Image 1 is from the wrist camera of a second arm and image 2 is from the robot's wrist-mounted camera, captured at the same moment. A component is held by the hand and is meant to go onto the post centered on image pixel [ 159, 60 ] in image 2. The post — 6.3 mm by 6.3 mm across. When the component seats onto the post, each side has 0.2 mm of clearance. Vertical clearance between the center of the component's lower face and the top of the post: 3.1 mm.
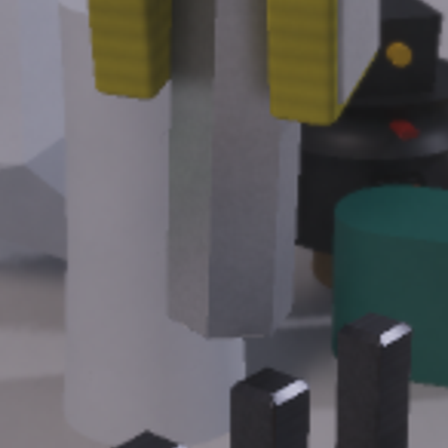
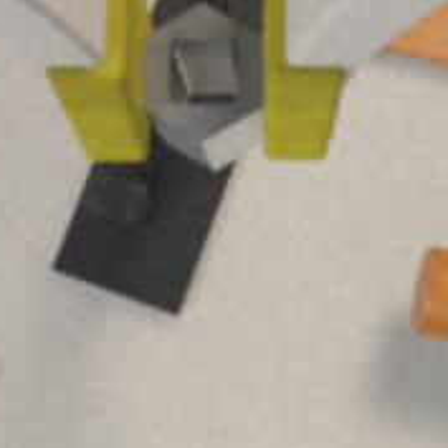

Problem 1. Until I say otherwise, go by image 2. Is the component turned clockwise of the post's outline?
No.
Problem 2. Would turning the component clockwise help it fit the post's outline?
Yes.
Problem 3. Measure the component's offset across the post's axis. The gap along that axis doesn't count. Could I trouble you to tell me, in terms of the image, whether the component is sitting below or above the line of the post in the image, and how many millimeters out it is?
Below, 8.2 mm
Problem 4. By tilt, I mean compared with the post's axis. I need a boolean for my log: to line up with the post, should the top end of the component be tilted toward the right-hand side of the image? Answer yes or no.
yes
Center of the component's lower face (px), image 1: [229, 314]
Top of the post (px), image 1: [270, 380]
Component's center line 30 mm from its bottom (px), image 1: [237, 56]
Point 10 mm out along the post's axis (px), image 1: [270, 294]
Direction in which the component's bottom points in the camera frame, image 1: [-0.02, 0.92, 0.40]
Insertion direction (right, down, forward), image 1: [0.01, 0.93, 0.38]
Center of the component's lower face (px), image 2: [214, 118]
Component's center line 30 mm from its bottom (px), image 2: [205, 84]
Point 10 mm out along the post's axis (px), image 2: [156, 48]
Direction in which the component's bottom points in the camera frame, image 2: [0.00, 0.11, 0.99]
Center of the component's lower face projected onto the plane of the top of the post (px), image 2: [214, 120]
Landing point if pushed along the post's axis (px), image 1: [229, 339]
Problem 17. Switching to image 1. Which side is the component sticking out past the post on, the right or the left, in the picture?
left
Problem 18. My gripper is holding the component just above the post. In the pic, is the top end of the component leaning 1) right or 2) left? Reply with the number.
1
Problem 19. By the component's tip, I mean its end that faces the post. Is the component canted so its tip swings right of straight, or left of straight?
Left
